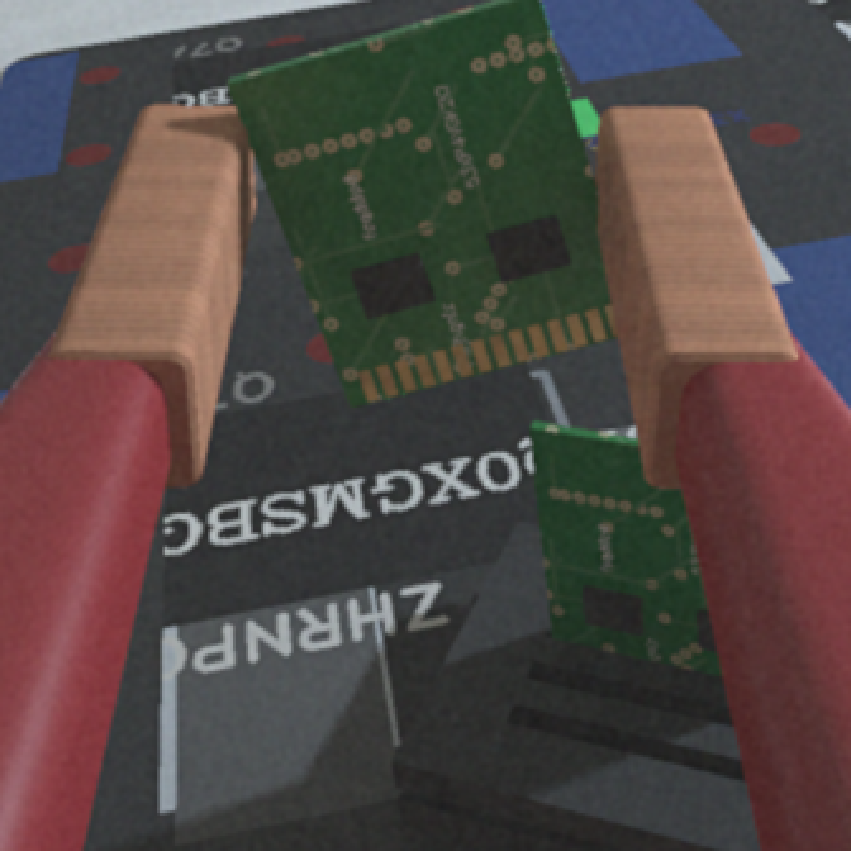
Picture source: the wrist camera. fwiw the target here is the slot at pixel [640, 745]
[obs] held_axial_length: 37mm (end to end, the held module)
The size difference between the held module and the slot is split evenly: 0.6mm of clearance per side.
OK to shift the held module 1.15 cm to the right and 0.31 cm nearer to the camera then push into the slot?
Not yet. Swing the held module's upper end 10.6° to the right and 3.0° nearer to the camera, pivoting on its bottom. Twist it 23.4° clockwise, as seen from its upper end. Then make that move, and push it straight in.
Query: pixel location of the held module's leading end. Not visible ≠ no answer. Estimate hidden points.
[493, 367]
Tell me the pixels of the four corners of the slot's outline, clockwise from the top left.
[514, 704], [784, 770], [779, 790], [505, 722]
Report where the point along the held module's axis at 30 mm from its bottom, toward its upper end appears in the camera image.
[404, 106]
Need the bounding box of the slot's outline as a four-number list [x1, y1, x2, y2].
[505, 704, 784, 790]
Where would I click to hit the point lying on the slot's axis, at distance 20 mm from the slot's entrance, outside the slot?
[629, 609]
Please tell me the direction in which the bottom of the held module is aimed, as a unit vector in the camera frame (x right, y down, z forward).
[0.30, 0.89, 0.34]
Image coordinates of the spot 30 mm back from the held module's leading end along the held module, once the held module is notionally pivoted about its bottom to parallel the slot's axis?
[461, 102]
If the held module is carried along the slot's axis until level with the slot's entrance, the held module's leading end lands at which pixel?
[537, 731]
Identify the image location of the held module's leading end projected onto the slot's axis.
[609, 375]
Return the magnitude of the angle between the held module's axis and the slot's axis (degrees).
11.0°
